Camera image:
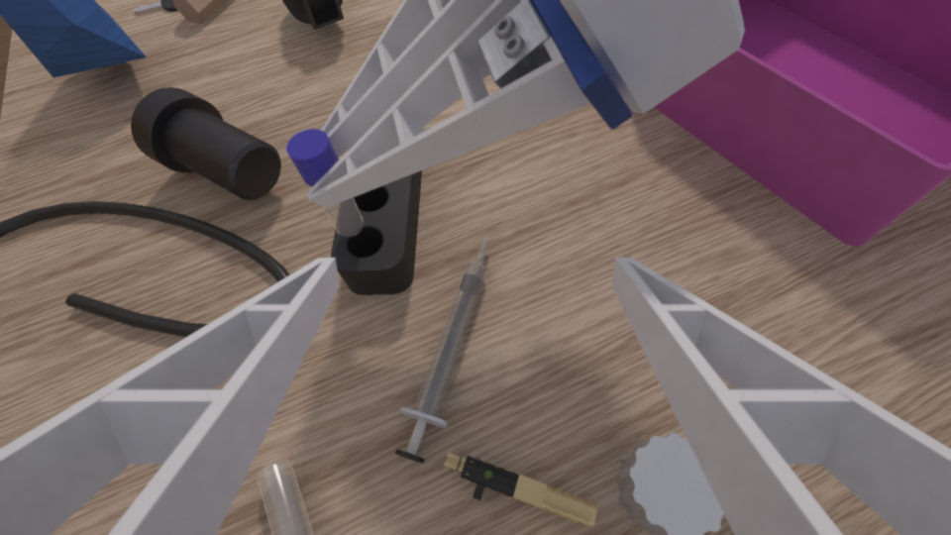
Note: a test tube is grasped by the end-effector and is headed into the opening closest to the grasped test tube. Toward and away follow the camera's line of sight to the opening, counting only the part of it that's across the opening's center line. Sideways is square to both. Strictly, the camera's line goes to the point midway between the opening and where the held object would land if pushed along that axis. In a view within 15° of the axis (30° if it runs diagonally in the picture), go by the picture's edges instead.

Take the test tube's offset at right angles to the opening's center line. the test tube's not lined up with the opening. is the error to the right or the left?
to the left
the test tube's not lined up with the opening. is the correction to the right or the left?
to the right
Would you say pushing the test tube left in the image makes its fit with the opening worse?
Yes
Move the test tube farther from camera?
No
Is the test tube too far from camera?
Yes
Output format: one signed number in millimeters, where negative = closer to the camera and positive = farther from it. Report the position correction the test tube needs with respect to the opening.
-6.9
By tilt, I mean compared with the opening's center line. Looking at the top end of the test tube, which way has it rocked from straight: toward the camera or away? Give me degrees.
Away from the camera, 2°
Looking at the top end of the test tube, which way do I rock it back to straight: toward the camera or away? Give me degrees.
Toward the camera, 2°
